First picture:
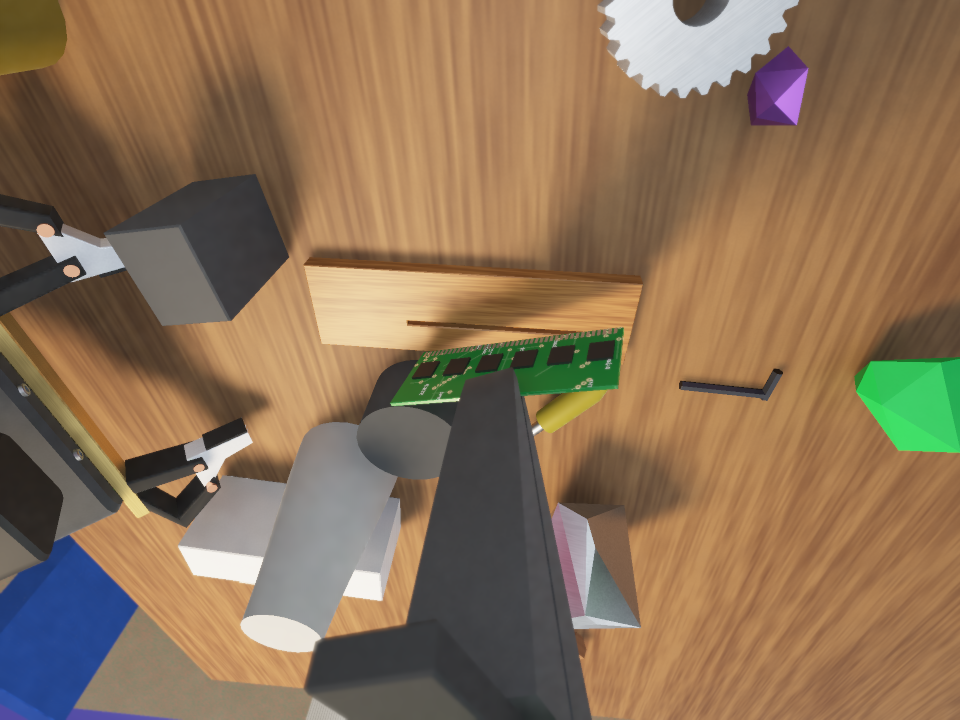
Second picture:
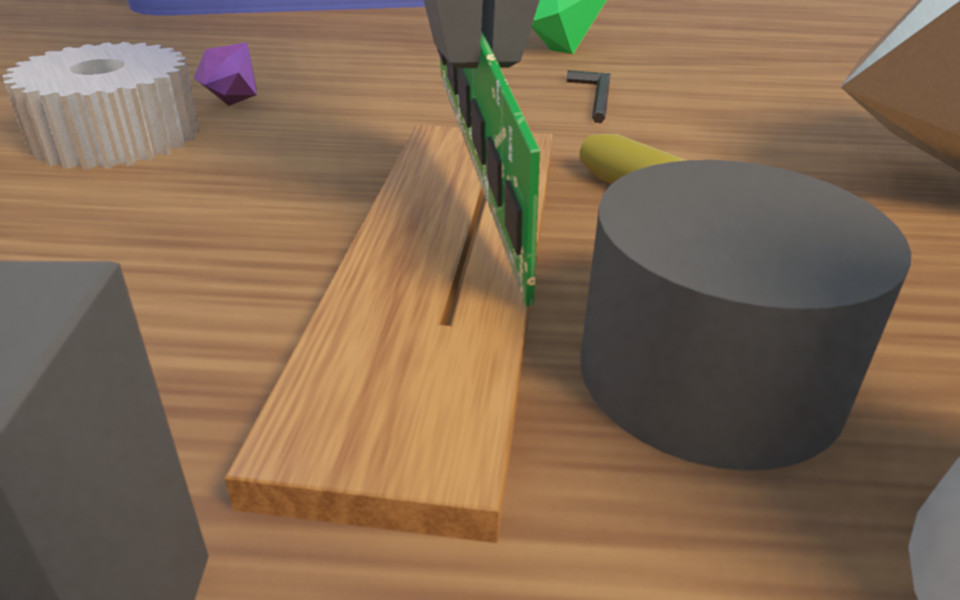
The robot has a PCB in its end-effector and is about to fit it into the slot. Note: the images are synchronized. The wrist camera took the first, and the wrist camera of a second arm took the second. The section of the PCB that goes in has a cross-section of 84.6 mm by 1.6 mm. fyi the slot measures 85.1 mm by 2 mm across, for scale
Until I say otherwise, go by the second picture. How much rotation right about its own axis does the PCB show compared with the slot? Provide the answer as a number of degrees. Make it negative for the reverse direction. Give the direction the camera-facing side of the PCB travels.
+20
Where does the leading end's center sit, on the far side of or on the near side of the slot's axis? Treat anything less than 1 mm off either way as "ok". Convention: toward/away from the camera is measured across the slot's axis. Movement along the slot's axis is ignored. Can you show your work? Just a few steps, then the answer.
The second picture: leading end at (479, 173), slot at (477, 213)
The first picture: leading end at (515, 342), slot at (508, 329)
Let g be the gap along the axis, d the offset away from the second picture's camera, and s the offset to the right in the second picture
s ≈ 0.4 mm
In the second picture it looks 8.8 mm out along the axis: 0.88 g + 0.48 d = 8.8
In the first picture it looks 2.8 mm across the axis (right is positive): 0.99 d + 0.14 s = 2.8
Solving: g = 8.5 mm, d = 2.8 mm
So: Far side
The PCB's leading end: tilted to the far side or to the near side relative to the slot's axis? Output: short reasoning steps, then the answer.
If it were straight, the PCB would be seen about 65° from end-on
It's seen about 54° from end-on
Its rear end leans 65 - 54 = 11° to the near side, so its leading end points to the far side
So: Far side
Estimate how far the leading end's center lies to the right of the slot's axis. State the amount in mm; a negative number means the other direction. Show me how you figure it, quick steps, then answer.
Leading end at (479, 173), slot at (477, 213)
Gap along the axis ≈ 8.5 mm
Pushed straight in, it lands at (478, 207)
Its miss has a component of 1.5 px right
Scale that way ≈ 4.37 px/mm
Offset = 1.5 / 4.37 = 0.3 mm
So: +0.3
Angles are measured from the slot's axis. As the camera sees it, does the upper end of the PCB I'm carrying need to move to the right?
Yes
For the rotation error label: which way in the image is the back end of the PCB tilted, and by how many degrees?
Left, 2°
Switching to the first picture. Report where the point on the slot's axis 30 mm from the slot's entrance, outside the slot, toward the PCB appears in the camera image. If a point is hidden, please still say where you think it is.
(505, 376)
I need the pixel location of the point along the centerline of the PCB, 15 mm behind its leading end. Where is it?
(505, 364)
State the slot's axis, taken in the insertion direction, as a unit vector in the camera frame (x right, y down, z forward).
[0.10, -0.60, 0.79]
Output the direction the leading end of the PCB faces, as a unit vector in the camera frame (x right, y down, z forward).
[0.29, -0.57, 0.77]
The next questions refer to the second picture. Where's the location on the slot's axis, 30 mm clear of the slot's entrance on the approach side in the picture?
(479, 83)
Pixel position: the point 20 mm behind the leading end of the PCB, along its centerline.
(477, 93)
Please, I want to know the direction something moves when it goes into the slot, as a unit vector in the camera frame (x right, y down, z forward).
[-0.02, 0.82, 0.57]
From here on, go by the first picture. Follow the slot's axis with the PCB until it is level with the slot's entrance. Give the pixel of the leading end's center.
(515, 330)
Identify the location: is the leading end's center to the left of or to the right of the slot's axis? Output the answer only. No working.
Right
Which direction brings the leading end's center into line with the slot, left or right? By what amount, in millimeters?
Left, 2.8 mm
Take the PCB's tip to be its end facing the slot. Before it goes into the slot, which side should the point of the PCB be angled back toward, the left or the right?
It should be angled back toward the left.
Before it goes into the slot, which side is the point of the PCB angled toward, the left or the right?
It's angled toward the right.
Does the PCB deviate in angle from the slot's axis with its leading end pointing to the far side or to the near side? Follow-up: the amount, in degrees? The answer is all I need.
Far side, 1 degree
